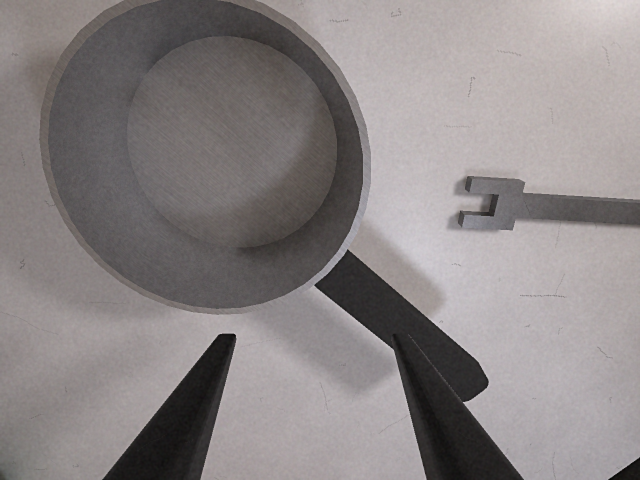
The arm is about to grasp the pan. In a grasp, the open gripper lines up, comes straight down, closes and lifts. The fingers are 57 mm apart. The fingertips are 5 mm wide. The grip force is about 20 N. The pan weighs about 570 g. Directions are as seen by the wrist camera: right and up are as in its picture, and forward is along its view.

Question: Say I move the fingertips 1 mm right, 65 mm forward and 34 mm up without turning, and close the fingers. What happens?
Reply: It swings in the fingers, since they grip too far from its center of mass.
